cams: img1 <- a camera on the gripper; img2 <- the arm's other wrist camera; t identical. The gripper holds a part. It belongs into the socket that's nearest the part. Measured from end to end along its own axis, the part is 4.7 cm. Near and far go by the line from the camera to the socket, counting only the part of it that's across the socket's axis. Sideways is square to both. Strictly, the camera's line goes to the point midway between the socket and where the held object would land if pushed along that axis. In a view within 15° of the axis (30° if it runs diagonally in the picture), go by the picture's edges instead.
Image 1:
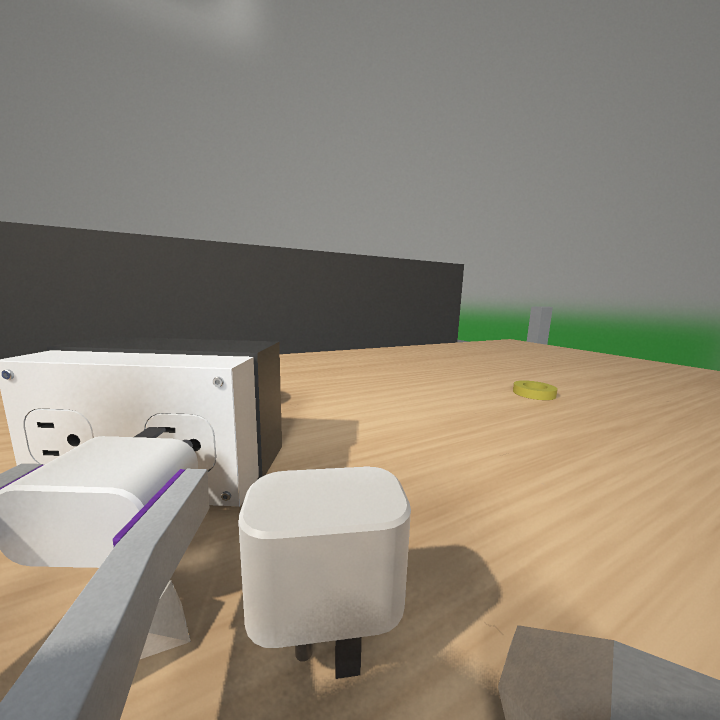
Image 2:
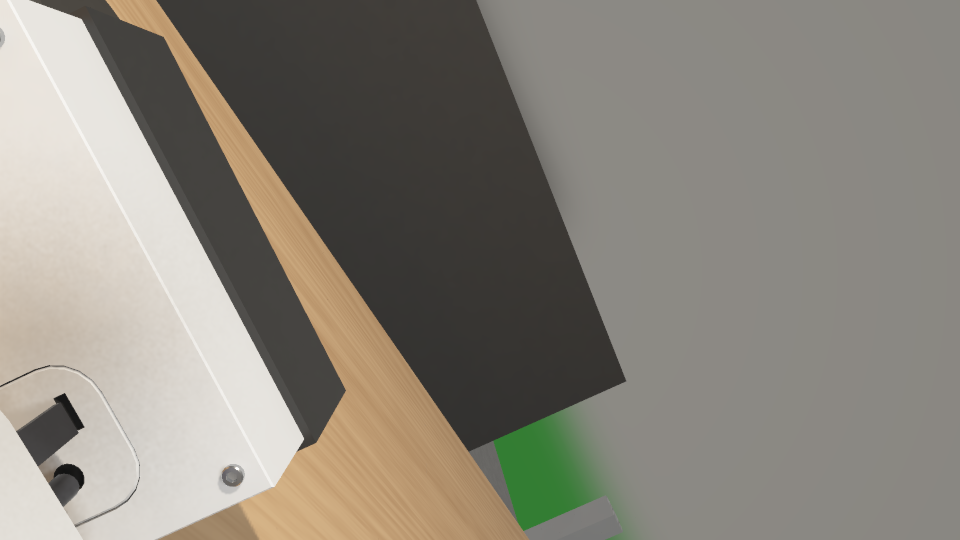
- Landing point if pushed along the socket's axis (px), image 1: (179, 437)
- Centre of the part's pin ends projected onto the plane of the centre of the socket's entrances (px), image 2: (67, 444)
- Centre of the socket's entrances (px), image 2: (53, 451)
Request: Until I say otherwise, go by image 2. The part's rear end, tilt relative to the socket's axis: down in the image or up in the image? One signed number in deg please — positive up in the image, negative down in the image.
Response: -3
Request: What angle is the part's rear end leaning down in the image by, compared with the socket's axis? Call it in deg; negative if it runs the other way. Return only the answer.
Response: 3
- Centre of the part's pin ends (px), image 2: (50, 456)
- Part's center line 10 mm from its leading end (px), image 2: (15, 485)
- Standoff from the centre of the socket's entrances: 5.3 mm
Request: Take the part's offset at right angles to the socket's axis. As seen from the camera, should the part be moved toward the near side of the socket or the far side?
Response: far
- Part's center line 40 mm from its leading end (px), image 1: (91, 511)
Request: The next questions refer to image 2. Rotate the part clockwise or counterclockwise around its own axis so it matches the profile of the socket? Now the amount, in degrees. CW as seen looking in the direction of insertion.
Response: Counterclockwise, 2°
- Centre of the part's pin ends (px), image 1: (172, 443)
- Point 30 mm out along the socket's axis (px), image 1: (125, 487)
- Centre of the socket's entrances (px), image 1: (180, 444)
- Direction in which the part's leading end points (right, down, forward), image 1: [-0.03, -0.21, 0.98]
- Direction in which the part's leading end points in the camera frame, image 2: [-0.03, -0.21, 0.98]
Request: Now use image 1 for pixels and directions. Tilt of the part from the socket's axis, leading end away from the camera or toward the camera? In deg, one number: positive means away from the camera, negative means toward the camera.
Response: 3
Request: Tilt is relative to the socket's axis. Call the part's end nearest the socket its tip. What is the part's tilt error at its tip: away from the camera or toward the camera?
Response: The tip is off by 3° away from the camera.
